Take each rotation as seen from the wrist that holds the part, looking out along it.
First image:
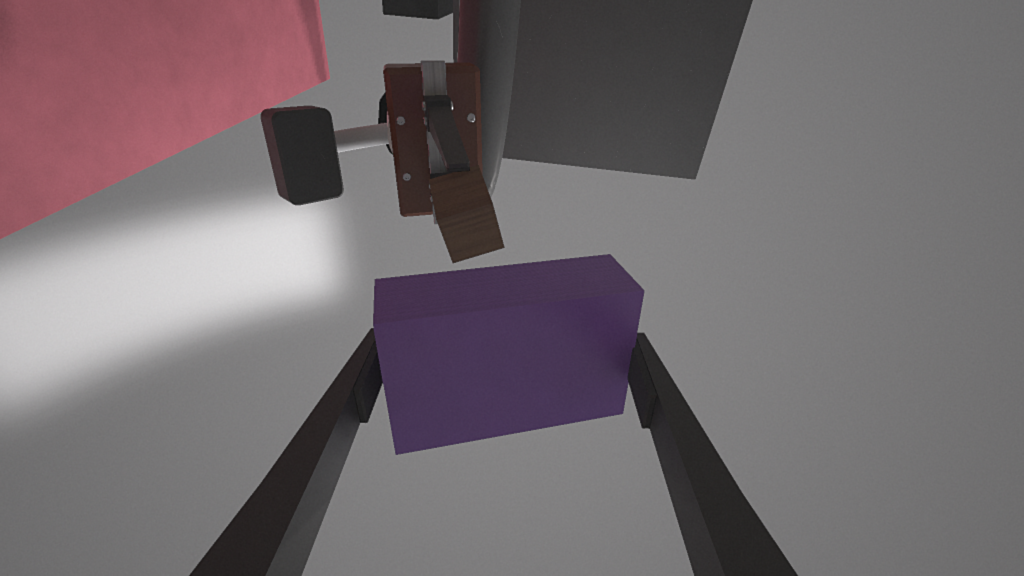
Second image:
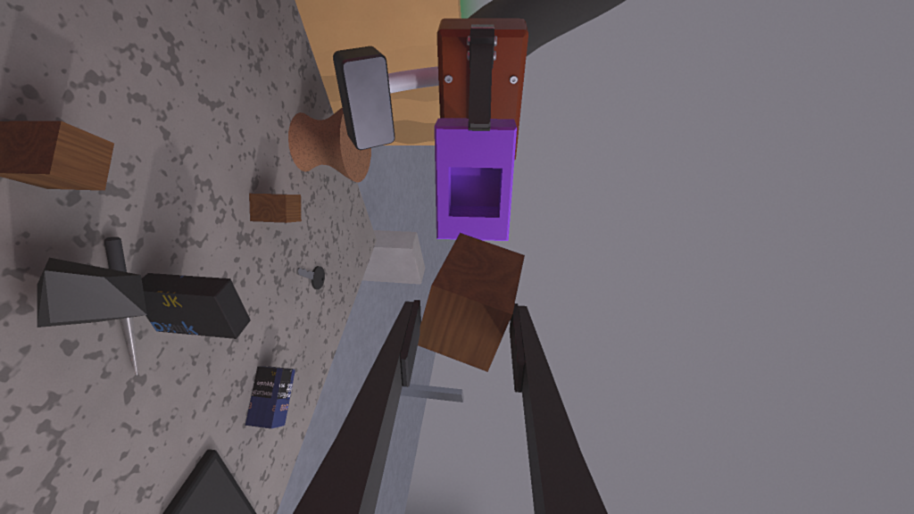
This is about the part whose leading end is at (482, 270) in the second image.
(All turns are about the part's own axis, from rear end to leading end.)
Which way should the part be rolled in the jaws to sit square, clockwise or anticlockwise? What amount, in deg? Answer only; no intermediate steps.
anticlockwise, 14 deg
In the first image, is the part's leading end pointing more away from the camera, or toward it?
toward
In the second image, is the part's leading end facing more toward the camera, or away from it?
away
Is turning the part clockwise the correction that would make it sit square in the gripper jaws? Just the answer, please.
no
